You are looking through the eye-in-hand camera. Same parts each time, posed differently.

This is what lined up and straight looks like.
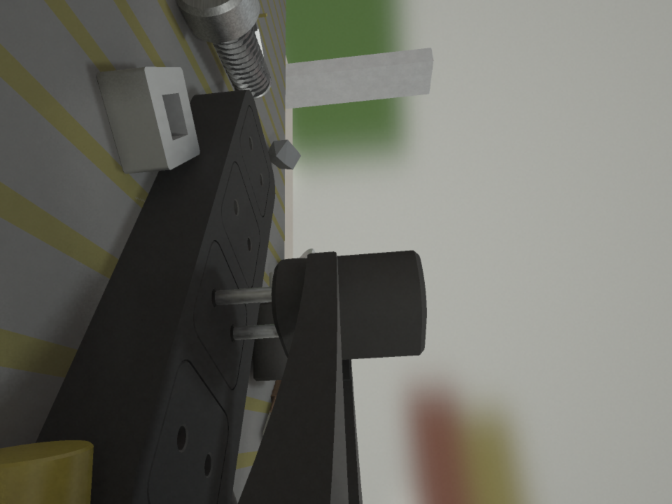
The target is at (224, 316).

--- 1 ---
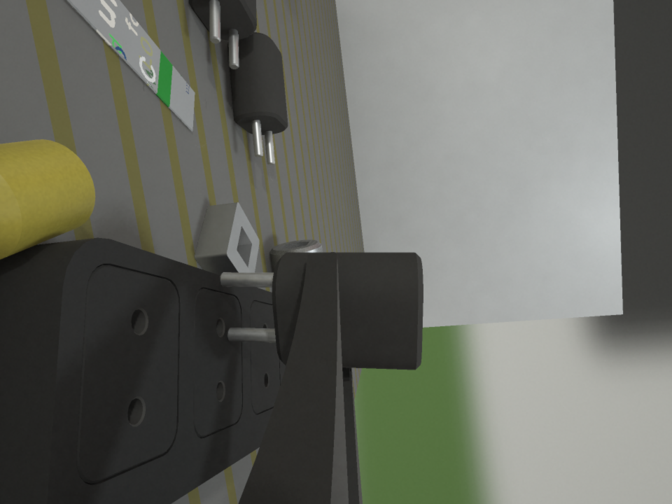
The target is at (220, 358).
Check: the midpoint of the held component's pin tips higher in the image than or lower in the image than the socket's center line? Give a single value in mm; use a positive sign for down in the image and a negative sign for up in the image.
-16
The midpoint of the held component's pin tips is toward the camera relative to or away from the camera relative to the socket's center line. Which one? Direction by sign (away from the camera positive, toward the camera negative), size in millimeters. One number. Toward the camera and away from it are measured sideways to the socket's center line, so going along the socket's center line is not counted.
+1
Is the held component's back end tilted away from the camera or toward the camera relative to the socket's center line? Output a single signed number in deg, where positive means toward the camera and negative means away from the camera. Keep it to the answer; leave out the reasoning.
-4
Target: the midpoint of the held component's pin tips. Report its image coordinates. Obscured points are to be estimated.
(225, 307)
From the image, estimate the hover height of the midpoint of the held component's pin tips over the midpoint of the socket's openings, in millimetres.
1 mm

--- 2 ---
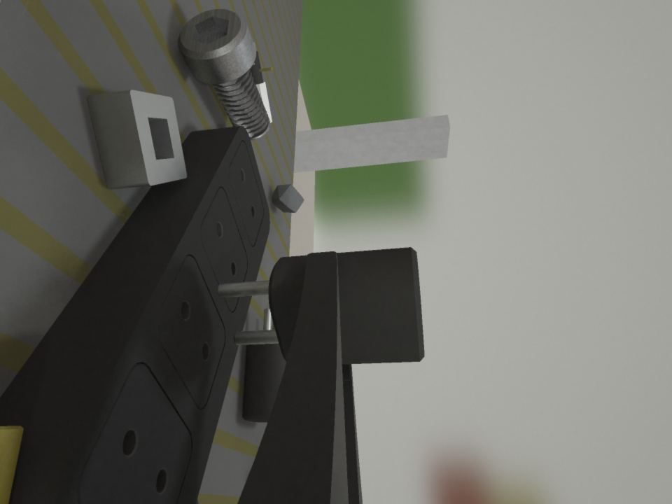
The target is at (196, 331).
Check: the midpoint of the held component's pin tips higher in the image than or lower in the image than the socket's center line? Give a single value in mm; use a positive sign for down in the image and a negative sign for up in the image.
-5
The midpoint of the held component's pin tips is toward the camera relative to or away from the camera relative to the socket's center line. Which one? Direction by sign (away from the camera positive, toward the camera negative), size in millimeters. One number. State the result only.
+4
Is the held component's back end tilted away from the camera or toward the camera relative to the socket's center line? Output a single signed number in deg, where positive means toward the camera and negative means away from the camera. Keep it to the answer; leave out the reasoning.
+3
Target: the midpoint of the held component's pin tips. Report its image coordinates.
(227, 315)
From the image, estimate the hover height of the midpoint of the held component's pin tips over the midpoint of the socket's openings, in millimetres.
9 mm

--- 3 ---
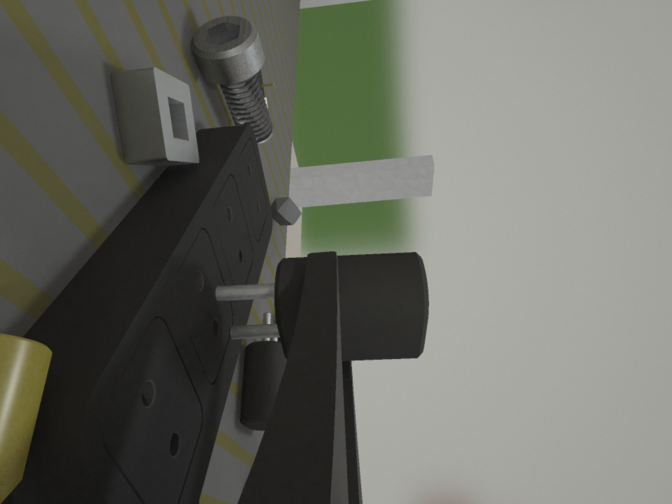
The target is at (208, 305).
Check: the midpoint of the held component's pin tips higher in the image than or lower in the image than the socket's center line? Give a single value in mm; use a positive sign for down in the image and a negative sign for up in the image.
+3
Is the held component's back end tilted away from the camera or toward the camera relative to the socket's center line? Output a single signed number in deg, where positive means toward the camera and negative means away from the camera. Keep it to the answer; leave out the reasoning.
-3
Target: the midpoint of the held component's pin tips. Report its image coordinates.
(223, 313)
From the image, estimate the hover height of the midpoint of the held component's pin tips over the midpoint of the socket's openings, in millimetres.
5 mm

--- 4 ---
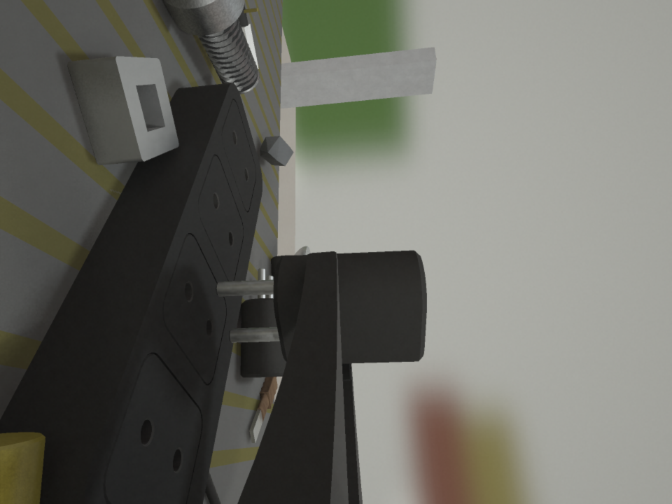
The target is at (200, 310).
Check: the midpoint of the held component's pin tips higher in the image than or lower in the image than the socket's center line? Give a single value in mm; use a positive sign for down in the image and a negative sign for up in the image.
+1
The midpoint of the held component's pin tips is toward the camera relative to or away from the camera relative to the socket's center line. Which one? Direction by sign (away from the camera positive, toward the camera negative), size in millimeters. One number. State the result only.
+2
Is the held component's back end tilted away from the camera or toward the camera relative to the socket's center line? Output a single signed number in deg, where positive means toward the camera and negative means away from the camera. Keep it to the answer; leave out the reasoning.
-2
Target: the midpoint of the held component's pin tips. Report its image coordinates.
(224, 313)
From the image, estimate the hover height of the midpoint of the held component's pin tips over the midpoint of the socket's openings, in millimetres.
7 mm

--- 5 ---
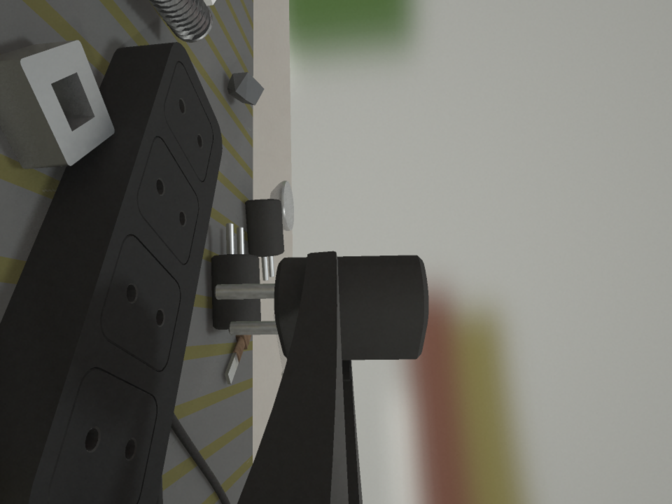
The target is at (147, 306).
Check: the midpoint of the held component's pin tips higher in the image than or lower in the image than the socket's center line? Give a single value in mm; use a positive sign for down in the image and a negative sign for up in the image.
+2
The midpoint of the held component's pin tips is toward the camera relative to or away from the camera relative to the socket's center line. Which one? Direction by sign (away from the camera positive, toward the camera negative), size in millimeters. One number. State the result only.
-2
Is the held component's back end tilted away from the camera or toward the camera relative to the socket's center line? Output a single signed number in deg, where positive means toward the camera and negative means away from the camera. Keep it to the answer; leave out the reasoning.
-4
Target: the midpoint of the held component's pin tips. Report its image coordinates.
(223, 311)
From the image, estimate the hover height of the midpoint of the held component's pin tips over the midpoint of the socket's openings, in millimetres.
25 mm

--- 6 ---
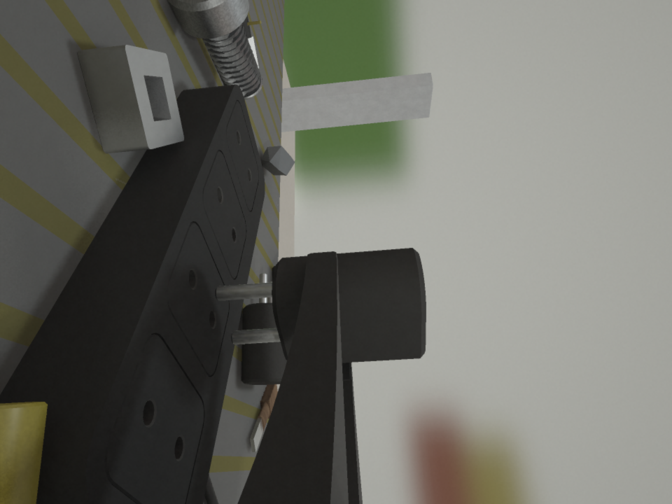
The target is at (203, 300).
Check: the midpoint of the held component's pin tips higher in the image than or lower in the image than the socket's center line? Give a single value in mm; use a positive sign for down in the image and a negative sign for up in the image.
+5
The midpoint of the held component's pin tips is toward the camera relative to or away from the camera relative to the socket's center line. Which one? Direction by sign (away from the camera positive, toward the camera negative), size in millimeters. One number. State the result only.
+4
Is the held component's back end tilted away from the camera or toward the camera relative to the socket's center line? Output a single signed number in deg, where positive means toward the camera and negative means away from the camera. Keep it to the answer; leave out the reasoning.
0
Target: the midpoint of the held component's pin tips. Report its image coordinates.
(225, 316)
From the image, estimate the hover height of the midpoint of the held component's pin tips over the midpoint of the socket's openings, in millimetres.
5 mm

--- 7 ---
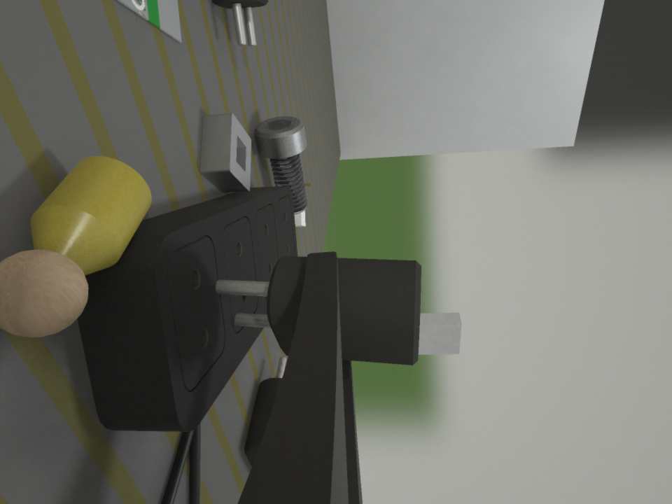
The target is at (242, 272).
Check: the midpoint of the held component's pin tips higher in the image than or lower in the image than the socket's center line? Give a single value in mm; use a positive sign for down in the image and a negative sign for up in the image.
+11
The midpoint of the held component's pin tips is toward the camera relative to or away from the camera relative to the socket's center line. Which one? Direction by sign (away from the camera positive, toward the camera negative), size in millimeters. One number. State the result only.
-32
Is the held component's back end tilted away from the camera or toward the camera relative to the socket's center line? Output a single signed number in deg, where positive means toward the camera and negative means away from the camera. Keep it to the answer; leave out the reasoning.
+3
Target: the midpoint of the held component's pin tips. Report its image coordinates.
(227, 303)
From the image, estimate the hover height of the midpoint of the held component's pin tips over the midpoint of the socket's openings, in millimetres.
6 mm
